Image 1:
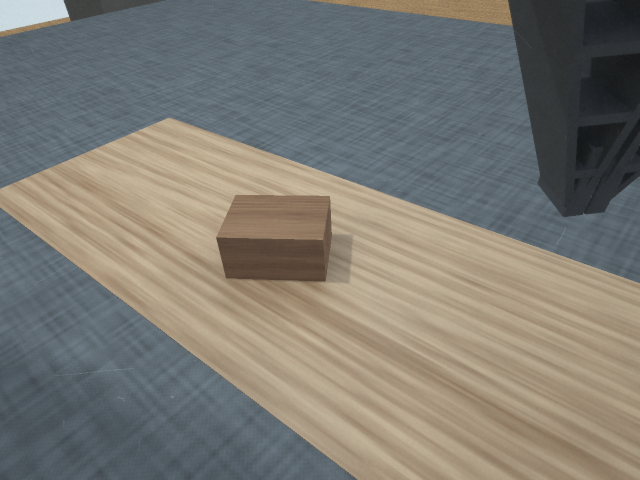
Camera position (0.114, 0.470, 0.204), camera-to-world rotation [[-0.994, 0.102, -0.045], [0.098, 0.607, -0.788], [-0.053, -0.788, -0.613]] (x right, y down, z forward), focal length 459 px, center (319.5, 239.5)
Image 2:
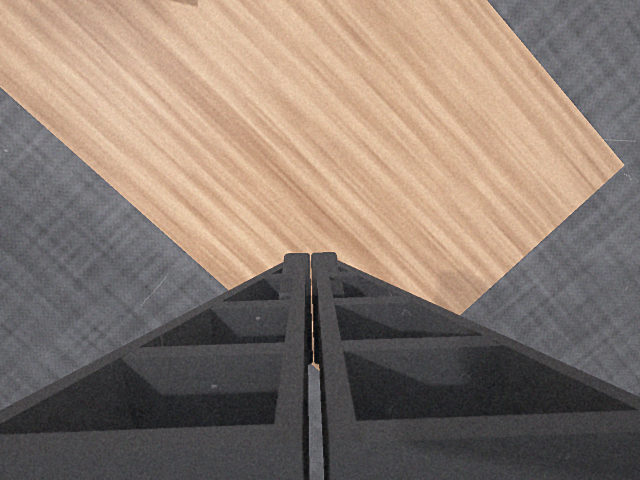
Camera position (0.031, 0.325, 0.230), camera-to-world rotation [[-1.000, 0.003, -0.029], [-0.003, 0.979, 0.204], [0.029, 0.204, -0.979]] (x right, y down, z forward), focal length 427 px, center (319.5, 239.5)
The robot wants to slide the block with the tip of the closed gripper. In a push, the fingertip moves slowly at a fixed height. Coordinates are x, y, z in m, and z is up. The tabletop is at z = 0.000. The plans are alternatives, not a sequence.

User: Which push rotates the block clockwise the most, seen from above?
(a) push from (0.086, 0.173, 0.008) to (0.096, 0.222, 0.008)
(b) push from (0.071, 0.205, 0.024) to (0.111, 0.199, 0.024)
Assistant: (a)

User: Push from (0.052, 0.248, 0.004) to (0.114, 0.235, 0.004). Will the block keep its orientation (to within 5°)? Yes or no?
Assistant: No

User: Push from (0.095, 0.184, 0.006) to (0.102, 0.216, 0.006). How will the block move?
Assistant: It slides, and turns clockwise by about 30° (seen from above).
